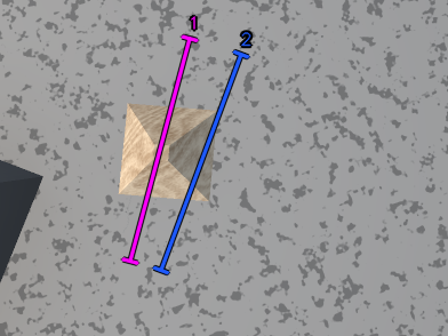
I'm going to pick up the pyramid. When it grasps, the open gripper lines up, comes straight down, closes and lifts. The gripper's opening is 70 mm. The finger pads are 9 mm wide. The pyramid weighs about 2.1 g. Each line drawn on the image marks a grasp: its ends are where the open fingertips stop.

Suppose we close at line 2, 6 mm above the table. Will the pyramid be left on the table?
Yes.
